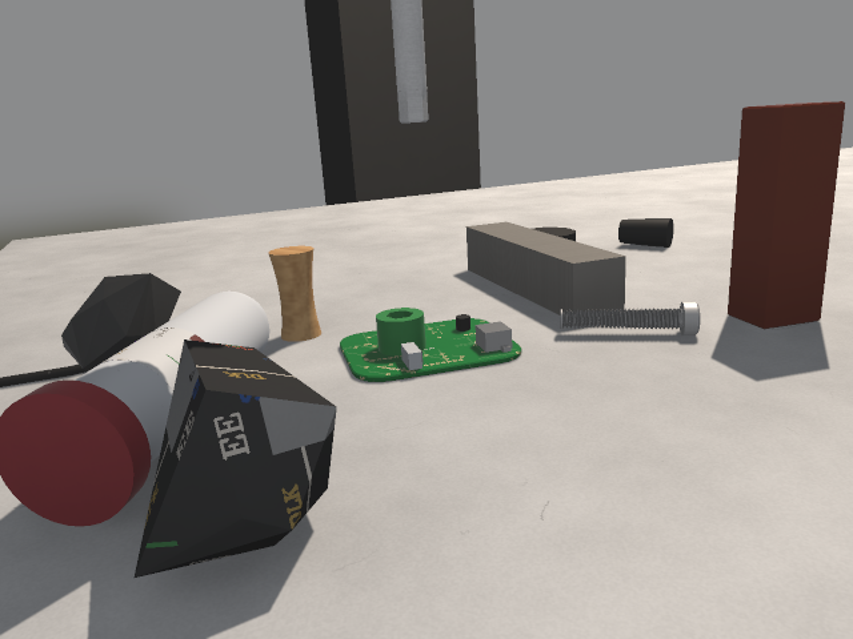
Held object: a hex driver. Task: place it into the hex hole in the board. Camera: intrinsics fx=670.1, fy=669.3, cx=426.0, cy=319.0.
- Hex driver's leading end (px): x=414, y=122
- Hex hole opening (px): x=399, y=314
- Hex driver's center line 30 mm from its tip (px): x=407, y=25
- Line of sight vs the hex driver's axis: 89°
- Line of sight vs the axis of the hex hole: 74°
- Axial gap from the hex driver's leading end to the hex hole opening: 66 mm
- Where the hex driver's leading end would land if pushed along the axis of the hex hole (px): x=426, y=311
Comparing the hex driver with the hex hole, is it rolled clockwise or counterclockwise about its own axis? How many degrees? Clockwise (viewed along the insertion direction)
Clockwise, 5°
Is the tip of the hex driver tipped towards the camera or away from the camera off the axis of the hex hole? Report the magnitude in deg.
0°
